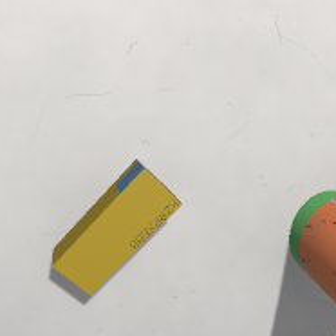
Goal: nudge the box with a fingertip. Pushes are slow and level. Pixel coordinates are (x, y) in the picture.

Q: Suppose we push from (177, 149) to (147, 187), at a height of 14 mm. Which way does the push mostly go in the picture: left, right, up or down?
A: down

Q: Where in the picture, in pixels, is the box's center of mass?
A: (114, 227)

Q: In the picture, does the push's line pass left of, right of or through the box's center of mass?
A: Through it

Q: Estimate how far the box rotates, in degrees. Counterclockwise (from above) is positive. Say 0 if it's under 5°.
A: 0
